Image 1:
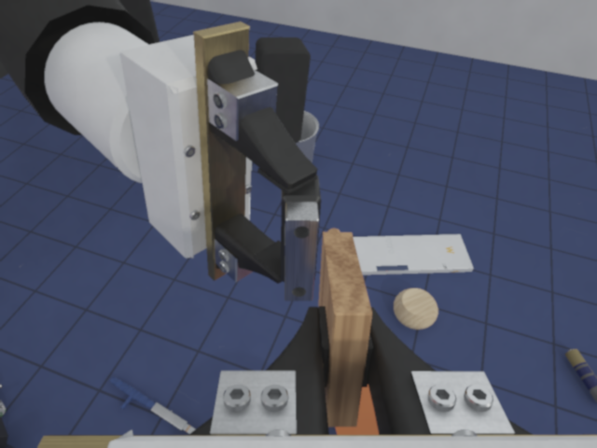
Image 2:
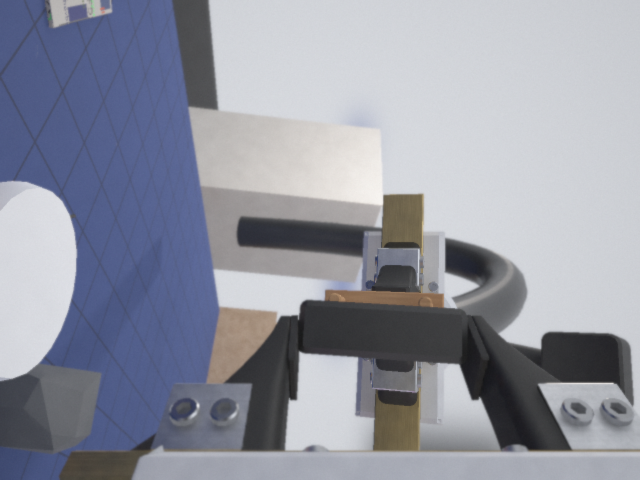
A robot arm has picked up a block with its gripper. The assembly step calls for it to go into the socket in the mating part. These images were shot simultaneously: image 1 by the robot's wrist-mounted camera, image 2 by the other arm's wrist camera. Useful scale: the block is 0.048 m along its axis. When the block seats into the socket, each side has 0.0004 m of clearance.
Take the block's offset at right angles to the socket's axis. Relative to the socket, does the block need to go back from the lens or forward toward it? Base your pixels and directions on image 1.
Forward toward the lens, 1 mm.

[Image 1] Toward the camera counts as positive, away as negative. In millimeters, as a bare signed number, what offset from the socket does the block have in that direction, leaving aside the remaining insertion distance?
-1

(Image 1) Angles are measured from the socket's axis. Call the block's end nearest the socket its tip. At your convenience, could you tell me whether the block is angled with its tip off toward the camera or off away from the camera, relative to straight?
Away

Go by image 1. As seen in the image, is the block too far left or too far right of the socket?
Too far right
